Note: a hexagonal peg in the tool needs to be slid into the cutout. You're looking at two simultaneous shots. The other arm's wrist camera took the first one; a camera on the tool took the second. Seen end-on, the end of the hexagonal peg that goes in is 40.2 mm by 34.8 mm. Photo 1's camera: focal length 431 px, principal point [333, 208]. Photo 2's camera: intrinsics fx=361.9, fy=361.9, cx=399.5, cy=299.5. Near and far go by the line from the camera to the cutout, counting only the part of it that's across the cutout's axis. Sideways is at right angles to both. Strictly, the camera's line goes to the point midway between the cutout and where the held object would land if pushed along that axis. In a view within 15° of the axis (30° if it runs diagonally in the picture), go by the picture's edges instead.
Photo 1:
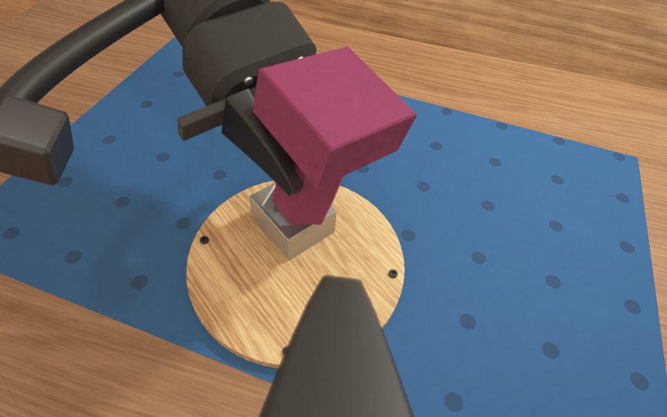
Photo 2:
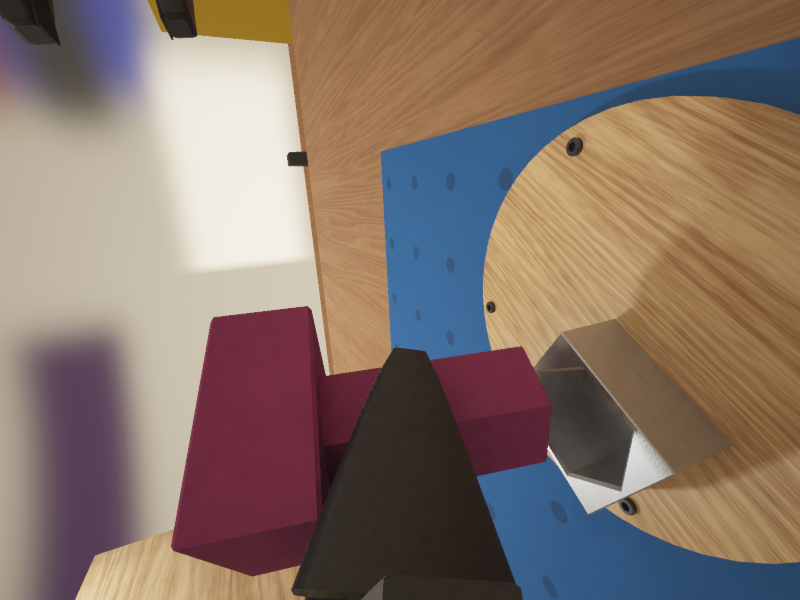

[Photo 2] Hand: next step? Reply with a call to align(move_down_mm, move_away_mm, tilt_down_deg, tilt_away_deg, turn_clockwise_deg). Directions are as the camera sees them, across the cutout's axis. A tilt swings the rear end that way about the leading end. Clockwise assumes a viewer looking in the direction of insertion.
align(12.5, -2.4, 7, -10, 0)
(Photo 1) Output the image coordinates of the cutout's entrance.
[292, 203]
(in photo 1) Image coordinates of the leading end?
[302, 202]
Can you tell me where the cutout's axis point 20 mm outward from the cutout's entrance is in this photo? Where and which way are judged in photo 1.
[291, 183]
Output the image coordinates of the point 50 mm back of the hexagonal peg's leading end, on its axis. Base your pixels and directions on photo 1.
[320, 150]
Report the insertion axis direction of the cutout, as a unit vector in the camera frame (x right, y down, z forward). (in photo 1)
[-0.05, 0.63, 0.78]
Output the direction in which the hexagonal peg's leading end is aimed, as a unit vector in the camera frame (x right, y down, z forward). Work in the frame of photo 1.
[-0.25, 0.57, 0.78]
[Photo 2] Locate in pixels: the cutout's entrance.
[574, 424]
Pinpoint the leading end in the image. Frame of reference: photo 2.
[520, 399]
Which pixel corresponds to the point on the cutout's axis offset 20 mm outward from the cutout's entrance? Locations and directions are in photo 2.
[526, 442]
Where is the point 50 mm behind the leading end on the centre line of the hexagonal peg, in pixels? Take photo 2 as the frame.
[372, 425]
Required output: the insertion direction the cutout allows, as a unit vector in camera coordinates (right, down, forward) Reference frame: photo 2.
[0.92, -0.16, 0.36]
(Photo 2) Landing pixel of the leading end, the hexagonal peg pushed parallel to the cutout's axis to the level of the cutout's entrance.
[552, 389]
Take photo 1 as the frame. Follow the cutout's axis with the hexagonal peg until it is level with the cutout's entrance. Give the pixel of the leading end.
[302, 215]
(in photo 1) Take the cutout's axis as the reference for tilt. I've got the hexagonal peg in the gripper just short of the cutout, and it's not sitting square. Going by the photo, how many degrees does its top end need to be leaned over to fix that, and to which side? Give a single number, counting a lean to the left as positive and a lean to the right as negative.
11°
